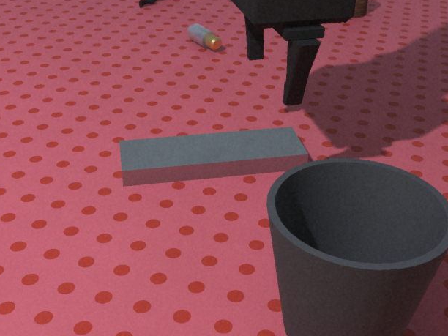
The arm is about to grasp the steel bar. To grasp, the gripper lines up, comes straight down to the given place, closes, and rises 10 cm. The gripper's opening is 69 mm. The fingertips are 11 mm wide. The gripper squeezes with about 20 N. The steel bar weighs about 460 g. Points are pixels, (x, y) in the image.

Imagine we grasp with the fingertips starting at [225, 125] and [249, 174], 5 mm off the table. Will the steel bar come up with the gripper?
Yes.
